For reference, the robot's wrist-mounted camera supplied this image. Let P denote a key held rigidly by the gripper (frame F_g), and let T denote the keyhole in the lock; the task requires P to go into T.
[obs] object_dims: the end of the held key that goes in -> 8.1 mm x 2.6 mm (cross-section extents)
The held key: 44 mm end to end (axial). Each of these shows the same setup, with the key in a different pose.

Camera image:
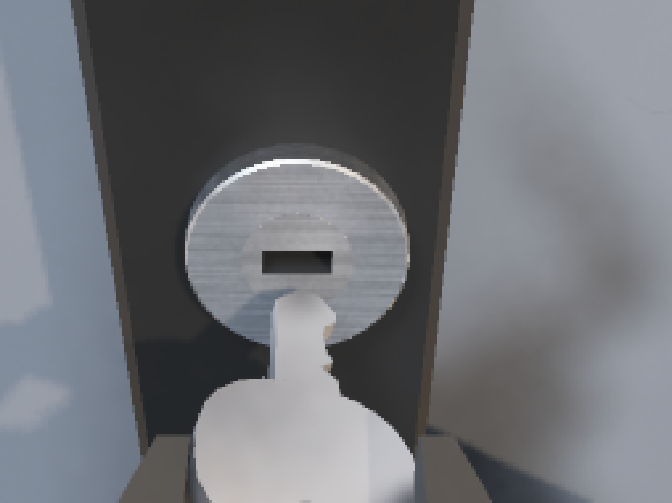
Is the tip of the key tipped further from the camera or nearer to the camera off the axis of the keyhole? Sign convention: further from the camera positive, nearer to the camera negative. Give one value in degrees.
0
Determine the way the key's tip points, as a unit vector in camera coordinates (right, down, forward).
[0.00, -0.73, 0.69]

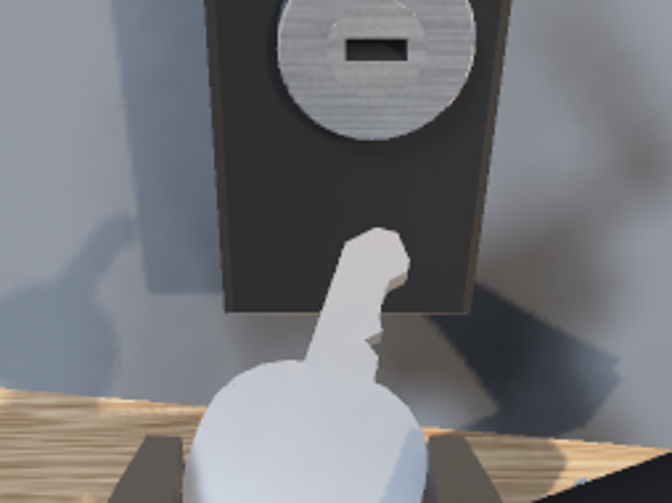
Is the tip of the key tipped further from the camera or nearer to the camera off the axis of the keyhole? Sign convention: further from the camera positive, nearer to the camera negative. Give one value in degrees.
-24
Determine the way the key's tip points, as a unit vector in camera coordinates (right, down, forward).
[0.30, -0.91, 0.29]

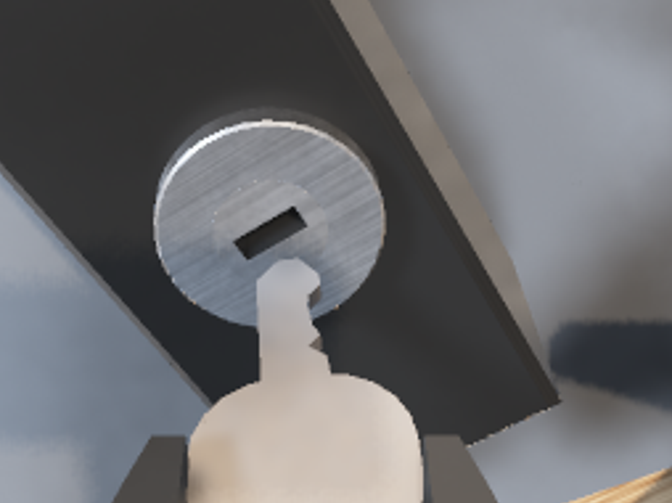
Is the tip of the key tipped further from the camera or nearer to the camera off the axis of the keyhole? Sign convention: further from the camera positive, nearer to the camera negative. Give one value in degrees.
-13
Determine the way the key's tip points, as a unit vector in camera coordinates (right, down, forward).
[-0.06, -0.84, 0.54]

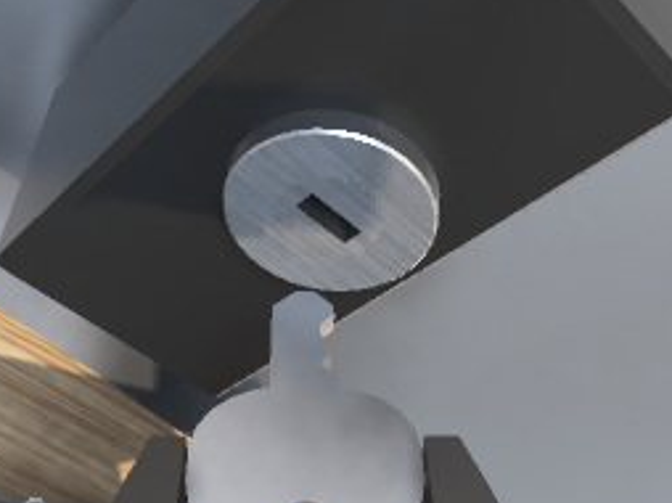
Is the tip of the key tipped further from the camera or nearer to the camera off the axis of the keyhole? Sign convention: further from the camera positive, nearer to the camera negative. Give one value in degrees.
13
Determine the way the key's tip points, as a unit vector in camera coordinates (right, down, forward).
[0.00, -0.73, 0.69]

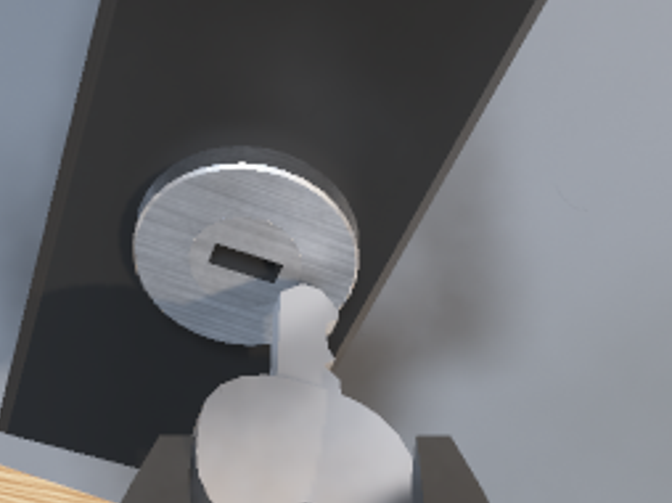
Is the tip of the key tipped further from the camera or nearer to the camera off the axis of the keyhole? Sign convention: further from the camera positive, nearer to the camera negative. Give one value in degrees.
2
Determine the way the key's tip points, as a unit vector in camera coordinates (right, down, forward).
[0.01, -0.75, 0.66]

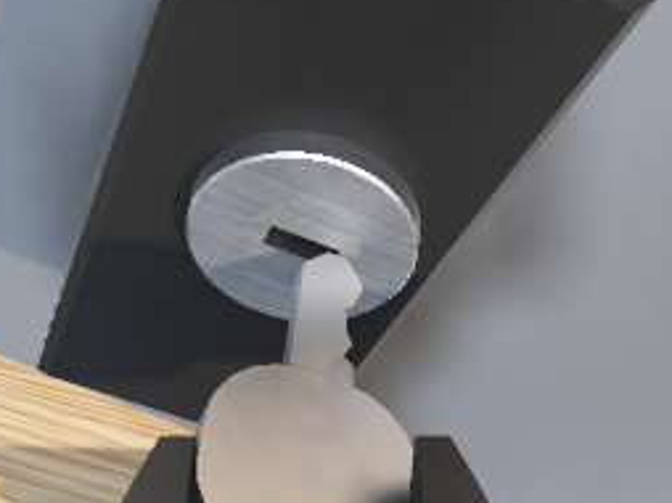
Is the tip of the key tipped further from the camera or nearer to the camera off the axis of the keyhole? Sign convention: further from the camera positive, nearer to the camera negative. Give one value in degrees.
0
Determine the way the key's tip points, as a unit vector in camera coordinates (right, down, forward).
[0.11, -0.85, 0.51]

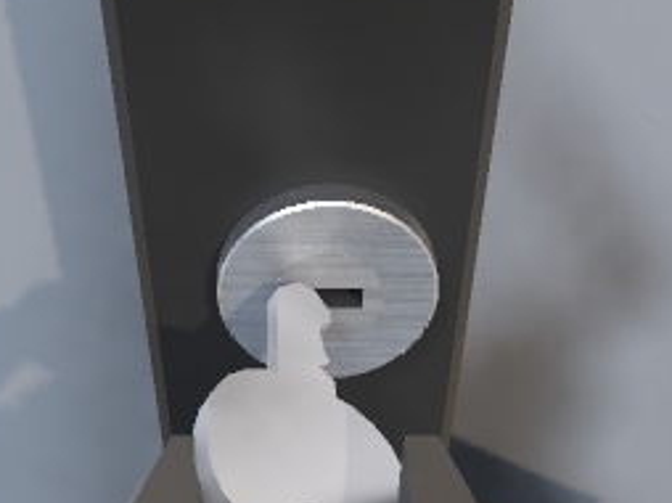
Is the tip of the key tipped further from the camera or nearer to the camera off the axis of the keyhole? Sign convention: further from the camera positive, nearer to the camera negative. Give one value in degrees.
0
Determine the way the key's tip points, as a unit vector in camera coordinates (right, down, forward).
[-0.01, -0.75, 0.66]

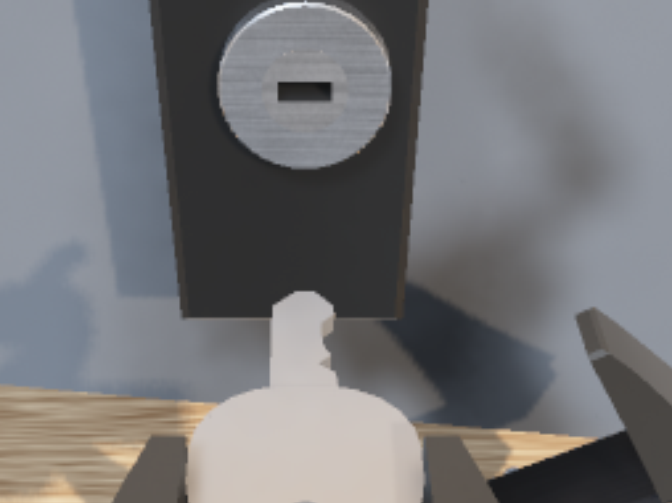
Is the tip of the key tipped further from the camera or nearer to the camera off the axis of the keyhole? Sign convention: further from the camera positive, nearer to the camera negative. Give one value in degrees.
0
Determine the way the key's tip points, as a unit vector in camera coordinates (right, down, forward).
[0.00, -0.73, 0.69]
